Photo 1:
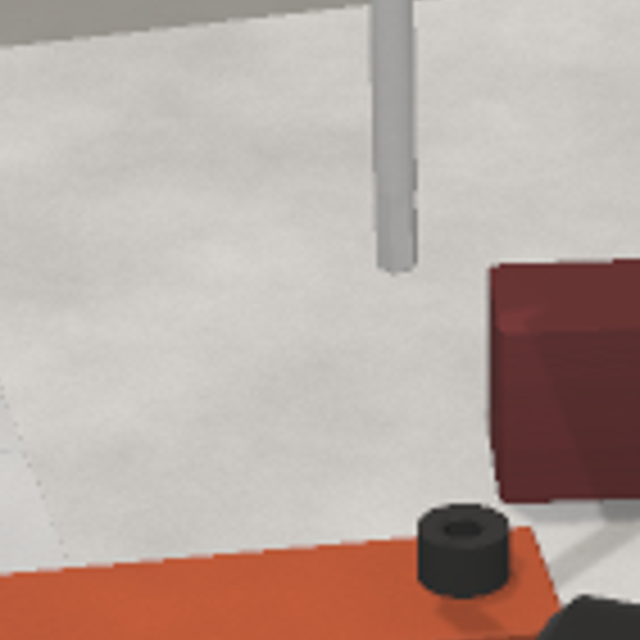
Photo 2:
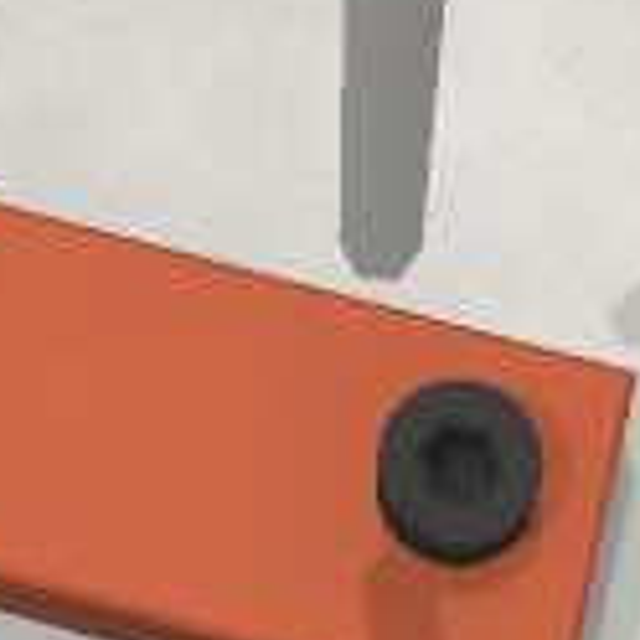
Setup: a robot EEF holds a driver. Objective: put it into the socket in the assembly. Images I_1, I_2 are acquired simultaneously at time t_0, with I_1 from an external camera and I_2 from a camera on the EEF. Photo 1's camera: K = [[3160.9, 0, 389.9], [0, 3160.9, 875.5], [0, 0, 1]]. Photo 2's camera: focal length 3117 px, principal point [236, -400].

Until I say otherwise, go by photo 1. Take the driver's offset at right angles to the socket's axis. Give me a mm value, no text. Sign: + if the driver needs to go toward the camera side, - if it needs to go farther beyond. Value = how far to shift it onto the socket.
2

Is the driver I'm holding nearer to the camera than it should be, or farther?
It's farther than it should be.

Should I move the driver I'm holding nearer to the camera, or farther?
I should move it nearer.

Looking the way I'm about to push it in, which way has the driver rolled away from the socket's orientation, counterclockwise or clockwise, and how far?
Counterclockwise, 8°.

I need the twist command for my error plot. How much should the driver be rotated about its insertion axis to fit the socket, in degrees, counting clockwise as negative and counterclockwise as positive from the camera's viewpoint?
-8°

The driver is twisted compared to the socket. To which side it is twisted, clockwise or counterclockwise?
Counterclockwise

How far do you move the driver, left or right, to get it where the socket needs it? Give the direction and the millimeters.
8 mm right

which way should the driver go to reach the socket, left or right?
right
